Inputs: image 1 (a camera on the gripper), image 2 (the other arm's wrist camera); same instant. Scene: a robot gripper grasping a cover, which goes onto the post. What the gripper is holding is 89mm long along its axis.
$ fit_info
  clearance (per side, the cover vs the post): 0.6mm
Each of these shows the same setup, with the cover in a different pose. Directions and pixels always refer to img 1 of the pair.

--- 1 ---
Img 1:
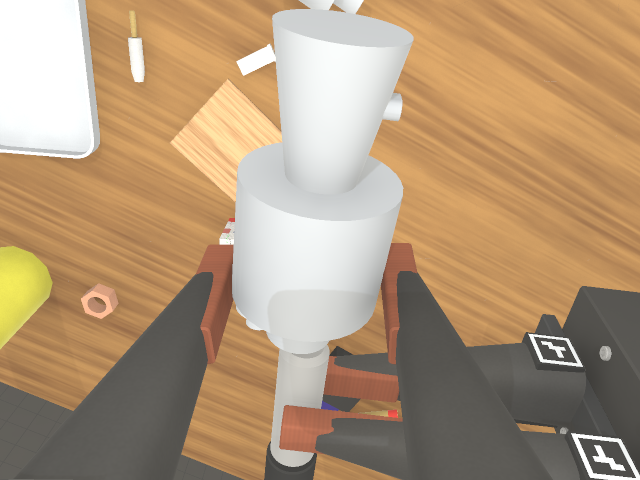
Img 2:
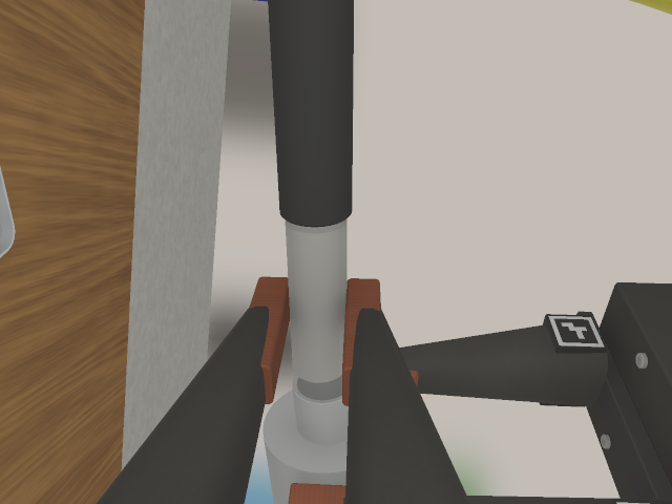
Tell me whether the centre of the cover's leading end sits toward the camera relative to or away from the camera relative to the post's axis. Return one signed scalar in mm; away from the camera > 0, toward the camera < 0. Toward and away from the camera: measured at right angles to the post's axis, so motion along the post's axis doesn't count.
-1.2
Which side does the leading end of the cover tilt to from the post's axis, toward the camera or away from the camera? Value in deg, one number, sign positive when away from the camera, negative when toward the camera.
3
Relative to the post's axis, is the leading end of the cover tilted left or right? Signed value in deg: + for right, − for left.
-1
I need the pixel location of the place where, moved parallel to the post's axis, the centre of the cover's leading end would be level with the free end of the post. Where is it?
(296, 346)
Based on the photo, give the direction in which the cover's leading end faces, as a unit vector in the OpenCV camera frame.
[-0.13, 0.82, 0.56]

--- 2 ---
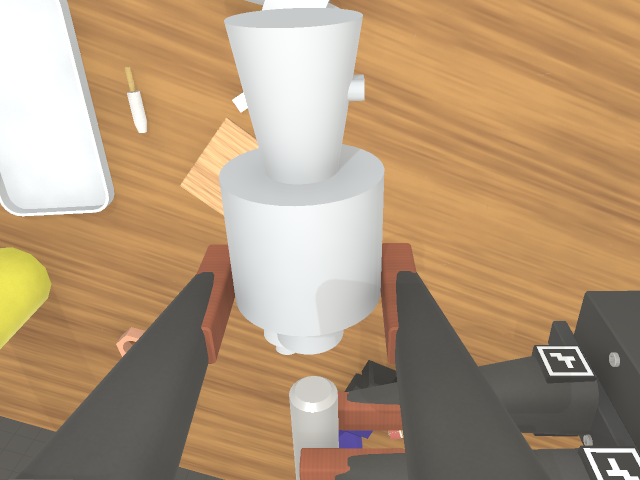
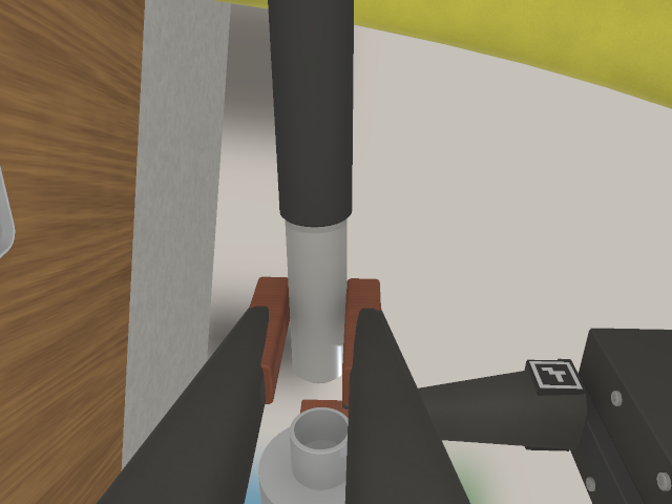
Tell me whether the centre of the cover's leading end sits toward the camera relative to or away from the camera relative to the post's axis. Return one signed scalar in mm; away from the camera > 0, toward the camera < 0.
0.0
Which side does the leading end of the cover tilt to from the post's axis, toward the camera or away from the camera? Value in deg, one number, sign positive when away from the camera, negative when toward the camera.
0
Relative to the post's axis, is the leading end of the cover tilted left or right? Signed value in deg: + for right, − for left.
0
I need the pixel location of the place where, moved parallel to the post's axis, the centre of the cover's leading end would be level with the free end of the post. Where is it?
(313, 389)
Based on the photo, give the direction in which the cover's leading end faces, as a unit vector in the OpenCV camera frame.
[0.03, 0.86, 0.51]

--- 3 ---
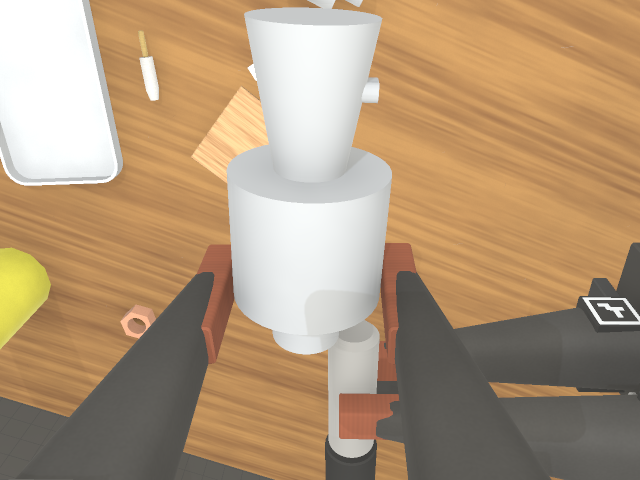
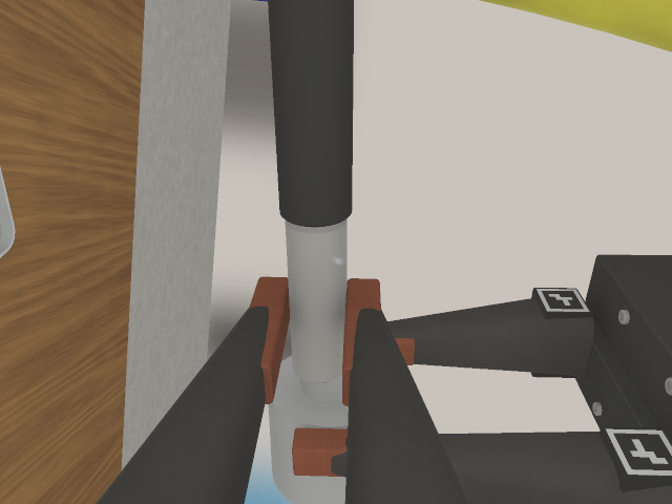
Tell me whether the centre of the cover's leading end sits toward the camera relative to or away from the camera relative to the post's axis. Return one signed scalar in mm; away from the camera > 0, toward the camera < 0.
-2.2
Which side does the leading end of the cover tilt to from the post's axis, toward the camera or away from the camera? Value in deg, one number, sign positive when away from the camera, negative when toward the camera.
-1
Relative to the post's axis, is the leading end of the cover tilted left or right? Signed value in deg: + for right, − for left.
-3
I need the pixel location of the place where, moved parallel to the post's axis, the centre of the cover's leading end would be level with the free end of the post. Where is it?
(305, 334)
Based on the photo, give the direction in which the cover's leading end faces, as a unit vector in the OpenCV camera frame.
[-0.03, 0.87, 0.50]

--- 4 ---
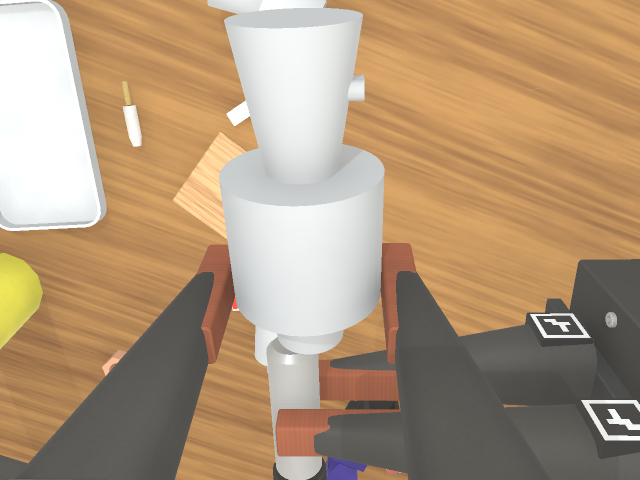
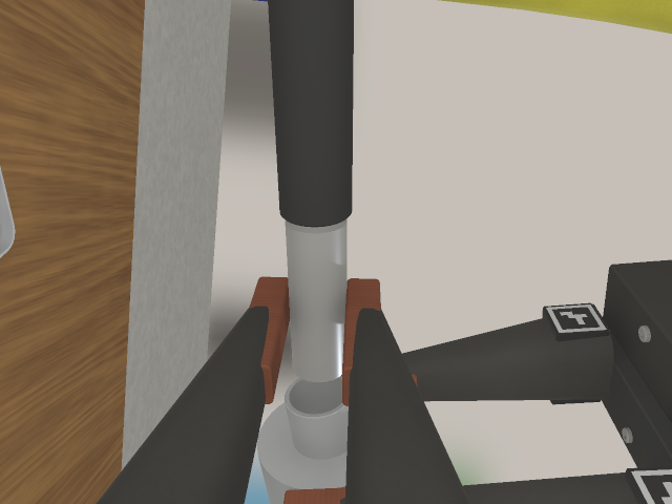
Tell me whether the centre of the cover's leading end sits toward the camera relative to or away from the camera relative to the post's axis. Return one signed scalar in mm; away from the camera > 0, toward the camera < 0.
-0.5
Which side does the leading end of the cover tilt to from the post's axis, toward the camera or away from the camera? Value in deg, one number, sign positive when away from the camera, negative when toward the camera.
6
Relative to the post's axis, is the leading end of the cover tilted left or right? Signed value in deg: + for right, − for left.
1
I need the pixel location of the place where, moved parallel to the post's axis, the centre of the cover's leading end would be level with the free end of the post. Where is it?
(310, 343)
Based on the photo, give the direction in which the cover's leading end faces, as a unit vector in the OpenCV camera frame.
[0.03, 0.86, 0.51]
